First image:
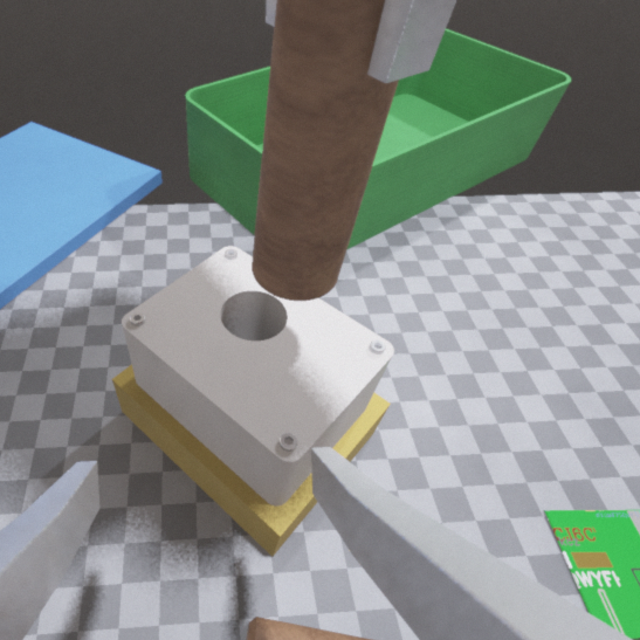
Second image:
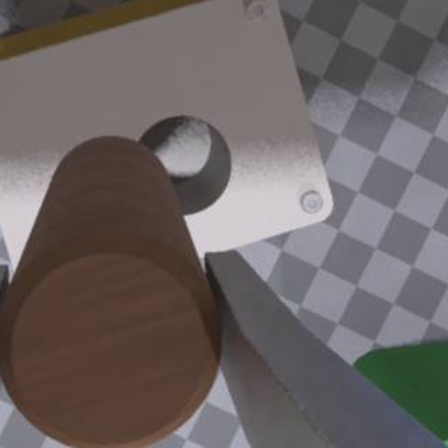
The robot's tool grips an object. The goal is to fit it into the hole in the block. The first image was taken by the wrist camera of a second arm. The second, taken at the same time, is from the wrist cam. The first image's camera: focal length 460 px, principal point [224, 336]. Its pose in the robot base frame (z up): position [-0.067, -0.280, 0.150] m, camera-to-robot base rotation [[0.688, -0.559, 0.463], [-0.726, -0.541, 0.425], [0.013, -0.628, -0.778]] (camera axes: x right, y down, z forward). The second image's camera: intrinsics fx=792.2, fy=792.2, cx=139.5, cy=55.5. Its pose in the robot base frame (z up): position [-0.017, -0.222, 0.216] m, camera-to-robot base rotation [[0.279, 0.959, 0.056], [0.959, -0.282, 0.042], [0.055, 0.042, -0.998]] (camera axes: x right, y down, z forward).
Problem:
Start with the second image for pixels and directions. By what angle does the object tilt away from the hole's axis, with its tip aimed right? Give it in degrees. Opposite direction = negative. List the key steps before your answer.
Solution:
Tip at [110, 195]
50 mm back along its center line: [110, 275]
If it were straight, that would be at [117, 275]
The difference has a component of 7.9 px left
At about 7.37 px/mm, that's 7.9 / 7.37 = 1.1 mm
Its tail end leans asin(1.1 / 50) = 1° that way, so its tip points right
Final answer: 1
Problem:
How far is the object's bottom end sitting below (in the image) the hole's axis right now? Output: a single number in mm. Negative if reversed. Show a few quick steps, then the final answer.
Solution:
Tip at [110, 195], hole at [181, 165]
Gap along the axis ≈ 35.2 mm
Pushed straight in, it lands at [108, 163]
Its miss has a component of 2.8 px toward the top of the picture
Scale that way ≈ 4.08 px/mm
Offset = 2.8 / 4.08 = 0.7 mm
Final answer: -0.7
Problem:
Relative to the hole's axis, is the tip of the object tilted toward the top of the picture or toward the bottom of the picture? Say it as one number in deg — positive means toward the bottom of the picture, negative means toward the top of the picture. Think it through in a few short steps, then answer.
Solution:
Tip at [110, 195]
50 mm back along its center line: [110, 275]
If it were straight, that would be at [117, 275]
The difference has a component of 0.2 px toward the top of the picture
At about 7.28 px/mm, that's 0.2 / 7.28 = 0.0 mm
Its tail end leans asin(0.0 / 50) = 0° that way
Final answer: 0
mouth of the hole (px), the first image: [253, 314]
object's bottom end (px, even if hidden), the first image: [293, 274]
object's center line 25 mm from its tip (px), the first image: [308, 199]
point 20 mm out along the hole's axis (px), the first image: [257, 274]
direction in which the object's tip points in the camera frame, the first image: [-0.02, 0.61, 0.79]
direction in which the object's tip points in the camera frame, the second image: [-0.03, -0.04, 1.00]
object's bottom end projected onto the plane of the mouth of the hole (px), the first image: [280, 349]
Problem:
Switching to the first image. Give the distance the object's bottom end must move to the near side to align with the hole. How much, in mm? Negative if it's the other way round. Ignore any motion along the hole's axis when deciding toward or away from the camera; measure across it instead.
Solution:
-14.3
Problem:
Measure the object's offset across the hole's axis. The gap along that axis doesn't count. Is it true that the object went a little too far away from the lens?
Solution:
No
